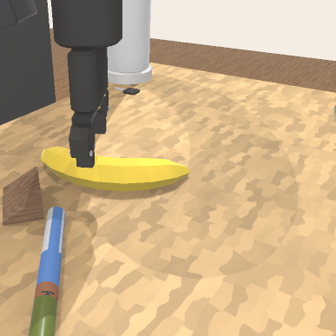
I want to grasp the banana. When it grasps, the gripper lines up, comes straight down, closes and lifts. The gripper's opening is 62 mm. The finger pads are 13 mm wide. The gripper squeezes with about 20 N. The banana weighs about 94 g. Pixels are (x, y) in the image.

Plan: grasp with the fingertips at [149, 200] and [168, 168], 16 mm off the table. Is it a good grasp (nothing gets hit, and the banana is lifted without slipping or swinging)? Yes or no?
No
